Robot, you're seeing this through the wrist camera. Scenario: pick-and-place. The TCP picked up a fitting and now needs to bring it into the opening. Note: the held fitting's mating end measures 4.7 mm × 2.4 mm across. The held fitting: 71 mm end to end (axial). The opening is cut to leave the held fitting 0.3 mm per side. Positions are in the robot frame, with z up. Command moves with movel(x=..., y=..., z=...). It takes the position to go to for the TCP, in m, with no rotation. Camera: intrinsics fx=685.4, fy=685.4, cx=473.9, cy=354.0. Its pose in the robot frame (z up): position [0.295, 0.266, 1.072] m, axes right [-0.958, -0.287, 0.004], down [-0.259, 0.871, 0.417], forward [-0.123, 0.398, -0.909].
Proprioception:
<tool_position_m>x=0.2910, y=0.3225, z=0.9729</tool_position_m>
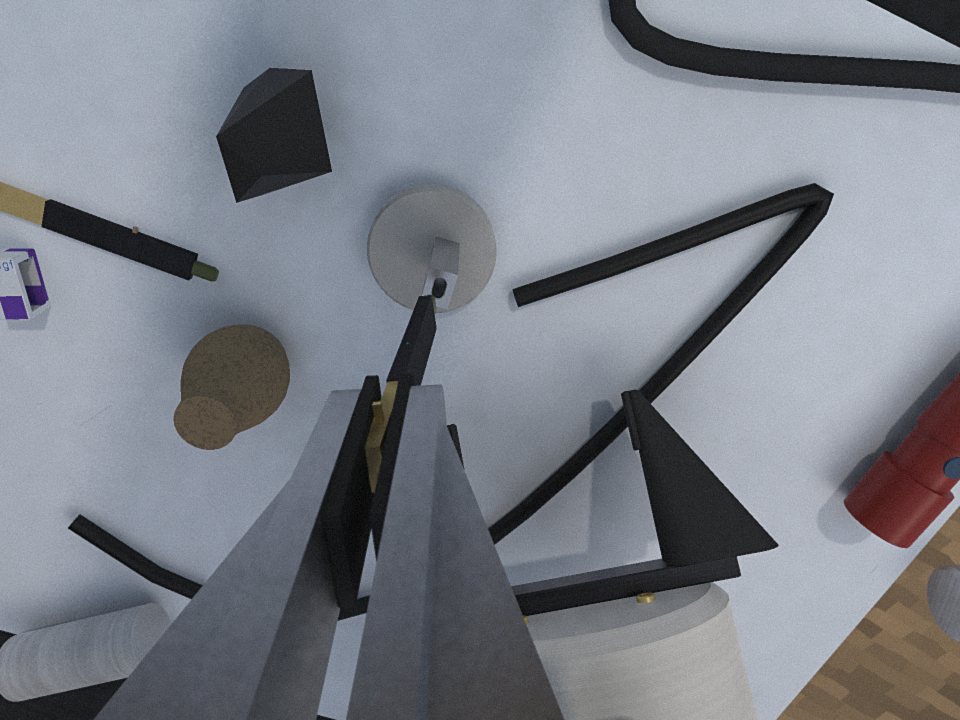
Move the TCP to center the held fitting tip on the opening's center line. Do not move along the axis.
movel(x=0.2896, y=0.3225, z=0.9729)
